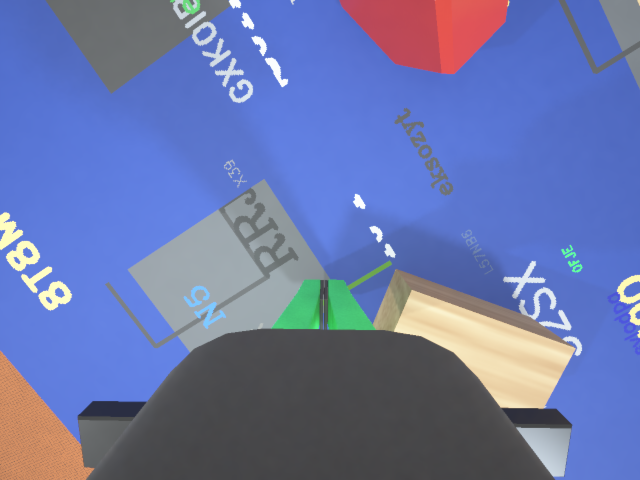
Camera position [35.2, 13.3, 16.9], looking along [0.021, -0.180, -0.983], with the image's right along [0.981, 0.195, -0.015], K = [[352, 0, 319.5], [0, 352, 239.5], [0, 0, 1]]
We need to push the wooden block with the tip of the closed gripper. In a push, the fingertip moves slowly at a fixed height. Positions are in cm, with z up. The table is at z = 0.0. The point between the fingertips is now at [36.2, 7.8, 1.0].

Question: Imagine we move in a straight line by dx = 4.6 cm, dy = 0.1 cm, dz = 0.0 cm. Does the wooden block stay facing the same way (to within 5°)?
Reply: No.

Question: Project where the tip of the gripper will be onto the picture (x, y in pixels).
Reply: [419, 311]

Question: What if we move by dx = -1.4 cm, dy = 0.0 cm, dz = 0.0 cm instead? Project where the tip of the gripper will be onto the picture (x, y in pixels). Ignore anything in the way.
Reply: [294, 288]
